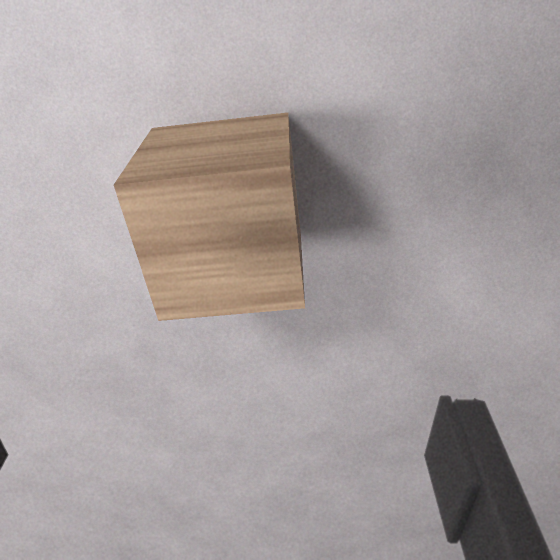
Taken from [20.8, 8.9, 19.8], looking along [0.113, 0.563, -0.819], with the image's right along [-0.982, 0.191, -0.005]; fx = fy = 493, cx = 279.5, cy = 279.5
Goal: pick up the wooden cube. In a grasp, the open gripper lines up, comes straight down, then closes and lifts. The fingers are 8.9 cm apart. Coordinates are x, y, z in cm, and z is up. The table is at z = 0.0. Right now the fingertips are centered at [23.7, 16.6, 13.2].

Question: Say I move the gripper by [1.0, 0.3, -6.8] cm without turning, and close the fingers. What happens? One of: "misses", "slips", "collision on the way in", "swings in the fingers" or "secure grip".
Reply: misses

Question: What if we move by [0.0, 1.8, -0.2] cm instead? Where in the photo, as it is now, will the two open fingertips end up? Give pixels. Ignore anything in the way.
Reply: [41, 468] and [430, 469]
